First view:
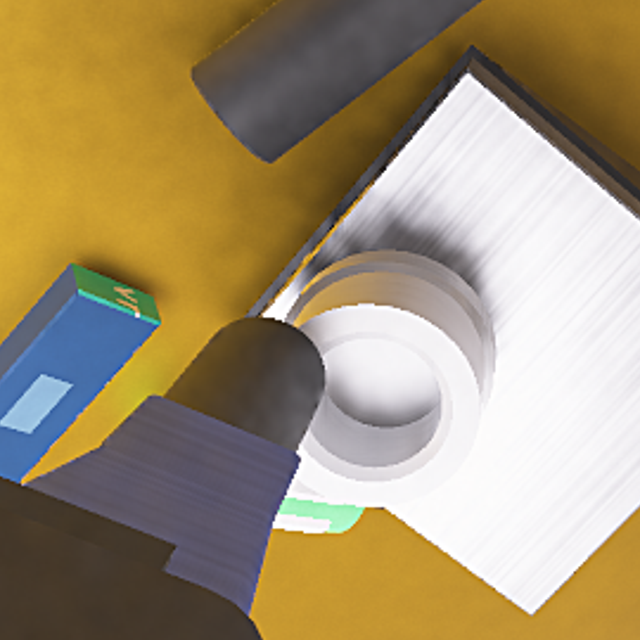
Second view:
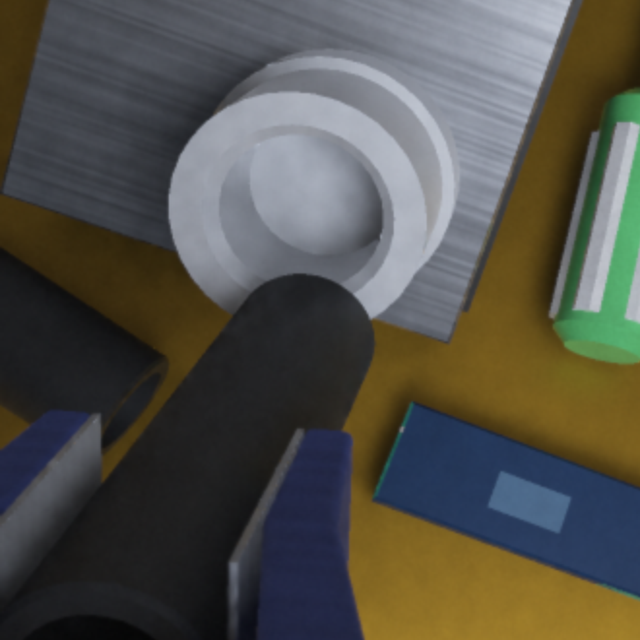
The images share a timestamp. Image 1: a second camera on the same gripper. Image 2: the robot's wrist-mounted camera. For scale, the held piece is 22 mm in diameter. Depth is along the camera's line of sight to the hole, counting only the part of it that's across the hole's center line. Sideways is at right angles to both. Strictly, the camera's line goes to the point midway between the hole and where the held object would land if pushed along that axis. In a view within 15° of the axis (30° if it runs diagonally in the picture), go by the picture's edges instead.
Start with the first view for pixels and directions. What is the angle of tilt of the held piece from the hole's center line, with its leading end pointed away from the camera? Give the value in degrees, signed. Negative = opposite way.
0

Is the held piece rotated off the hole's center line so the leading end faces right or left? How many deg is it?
0°
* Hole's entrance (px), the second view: (298, 217)

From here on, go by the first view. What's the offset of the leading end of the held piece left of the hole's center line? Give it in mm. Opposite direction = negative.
19.6

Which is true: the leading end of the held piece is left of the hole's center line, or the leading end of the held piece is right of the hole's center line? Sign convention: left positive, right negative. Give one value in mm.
19.6
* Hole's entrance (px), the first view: (370, 408)
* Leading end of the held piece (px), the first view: (263, 375)
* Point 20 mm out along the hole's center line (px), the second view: (263, 260)
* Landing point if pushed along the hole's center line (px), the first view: (264, 373)
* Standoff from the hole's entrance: 1.1 mm
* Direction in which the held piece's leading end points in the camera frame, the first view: [-0.02, -0.28, 0.96]
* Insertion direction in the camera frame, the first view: [-0.02, -0.28, 0.96]
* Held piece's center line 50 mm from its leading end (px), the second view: (203, 509)
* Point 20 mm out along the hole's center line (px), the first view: (352, 460)
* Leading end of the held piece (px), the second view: (304, 339)
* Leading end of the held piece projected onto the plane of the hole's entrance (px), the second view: (306, 336)

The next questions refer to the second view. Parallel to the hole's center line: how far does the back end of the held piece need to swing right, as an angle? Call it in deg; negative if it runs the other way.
0
